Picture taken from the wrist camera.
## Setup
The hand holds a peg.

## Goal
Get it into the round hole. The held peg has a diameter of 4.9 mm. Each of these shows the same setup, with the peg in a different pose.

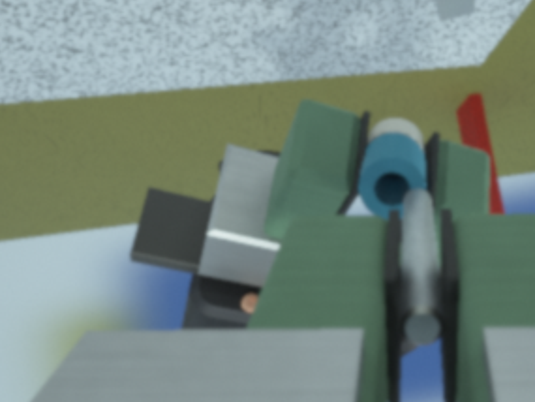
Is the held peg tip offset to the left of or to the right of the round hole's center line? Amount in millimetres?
4.5 mm right

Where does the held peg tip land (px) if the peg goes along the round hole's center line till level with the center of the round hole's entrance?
(417, 200)

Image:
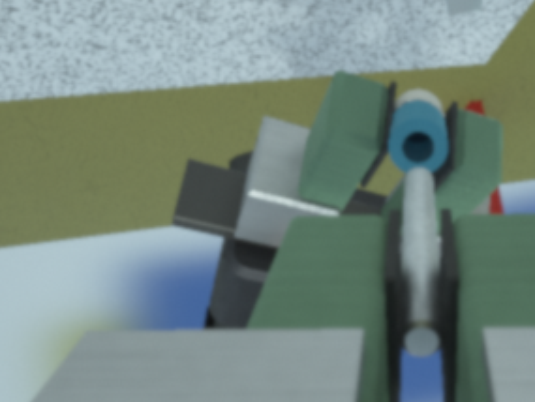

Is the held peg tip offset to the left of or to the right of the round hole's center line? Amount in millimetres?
0.0 mm

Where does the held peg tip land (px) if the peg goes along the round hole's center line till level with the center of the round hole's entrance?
(418, 147)

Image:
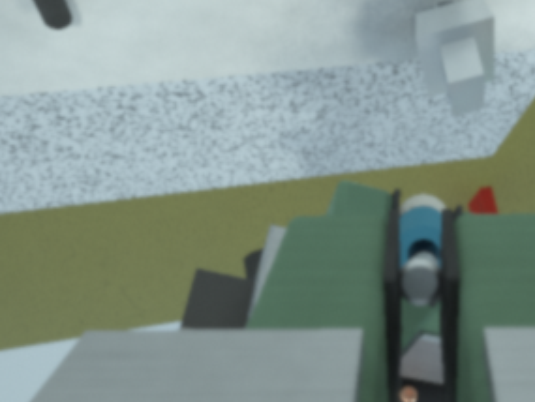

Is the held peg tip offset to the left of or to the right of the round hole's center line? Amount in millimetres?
0.1 mm right

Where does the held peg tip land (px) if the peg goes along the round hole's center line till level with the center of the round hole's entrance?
(423, 247)

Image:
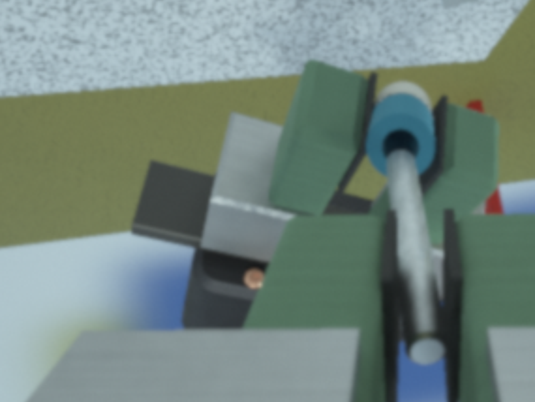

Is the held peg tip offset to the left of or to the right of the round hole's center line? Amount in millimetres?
0.1 mm right

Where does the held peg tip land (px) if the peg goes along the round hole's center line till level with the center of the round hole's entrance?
(400, 158)

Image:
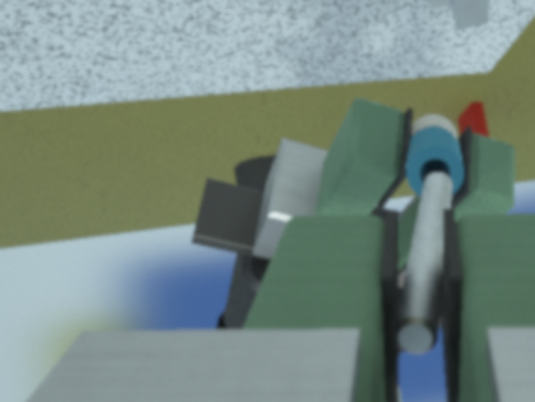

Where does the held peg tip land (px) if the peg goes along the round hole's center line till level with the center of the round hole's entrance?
(434, 148)

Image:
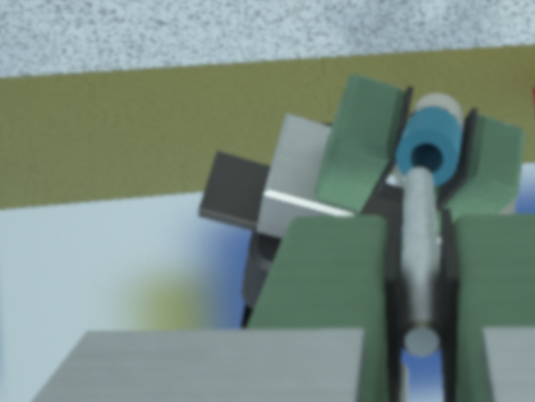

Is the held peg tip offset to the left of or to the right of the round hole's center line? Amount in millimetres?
0.4 mm left

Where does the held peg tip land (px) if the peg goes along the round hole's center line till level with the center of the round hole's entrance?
(426, 152)
